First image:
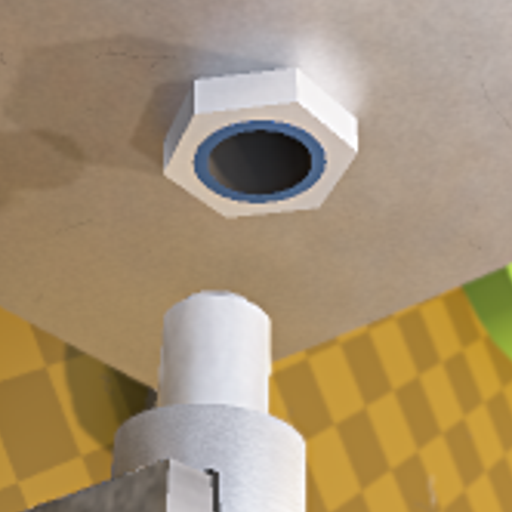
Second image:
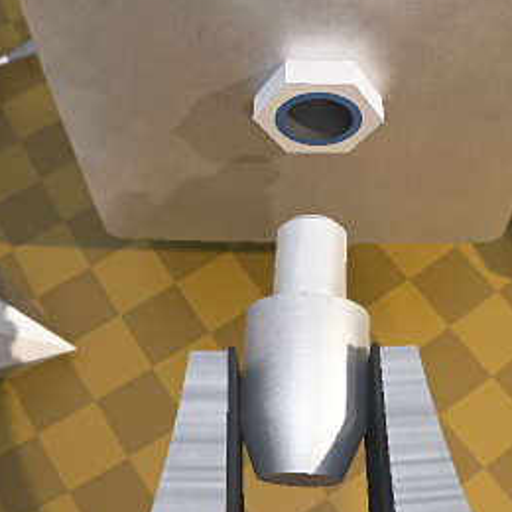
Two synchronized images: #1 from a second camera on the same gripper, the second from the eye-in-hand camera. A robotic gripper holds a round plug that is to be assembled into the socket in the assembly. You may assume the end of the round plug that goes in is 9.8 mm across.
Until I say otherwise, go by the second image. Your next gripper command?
Swing the round plug's rear end 2 deg right, pivoting on its tip. Shift the round plug 0.9 mm right and 4.7 mm to the near side. Then slide it straight in.
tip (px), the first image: (217, 311)
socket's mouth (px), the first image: (259, 163)
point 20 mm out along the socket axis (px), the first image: (263, 341)
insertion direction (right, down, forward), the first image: [0.01, -0.78, 0.62]
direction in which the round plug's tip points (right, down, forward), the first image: [0.06, -0.77, 0.63]
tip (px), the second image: (312, 226)
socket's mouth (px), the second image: (318, 119)
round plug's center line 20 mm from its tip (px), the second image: (305, 359)
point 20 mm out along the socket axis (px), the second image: (319, 238)
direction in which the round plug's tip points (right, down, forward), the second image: [0.05, -0.82, 0.57]
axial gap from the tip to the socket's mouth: 15.4 mm
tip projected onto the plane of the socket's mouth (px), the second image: (312, 138)
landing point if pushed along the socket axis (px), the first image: (217, 178)
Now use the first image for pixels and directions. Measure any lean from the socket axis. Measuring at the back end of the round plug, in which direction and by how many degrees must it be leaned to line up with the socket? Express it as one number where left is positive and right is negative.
-2°
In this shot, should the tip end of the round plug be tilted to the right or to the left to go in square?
It should be tilted to the left.
